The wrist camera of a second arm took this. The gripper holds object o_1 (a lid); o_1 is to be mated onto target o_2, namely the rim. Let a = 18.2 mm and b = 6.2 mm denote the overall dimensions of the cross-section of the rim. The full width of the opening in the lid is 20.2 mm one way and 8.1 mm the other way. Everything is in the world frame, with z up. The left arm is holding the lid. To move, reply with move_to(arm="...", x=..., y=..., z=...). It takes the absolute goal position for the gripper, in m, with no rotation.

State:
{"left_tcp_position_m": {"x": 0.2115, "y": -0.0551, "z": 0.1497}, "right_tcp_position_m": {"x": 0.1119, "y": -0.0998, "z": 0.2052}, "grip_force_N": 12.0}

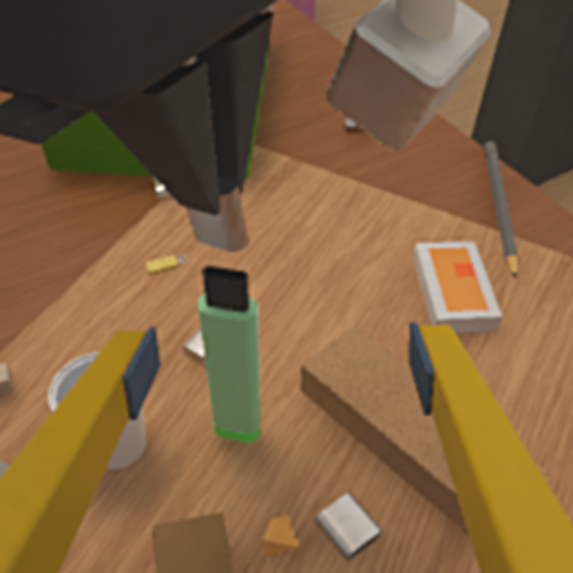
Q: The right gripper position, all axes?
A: {"x": 0.1119, "y": -0.0998, "z": 0.2052}

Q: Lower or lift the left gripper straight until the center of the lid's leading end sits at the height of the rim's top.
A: move_to(arm="left", x=0.2115, y=-0.0551, z=0.1324)
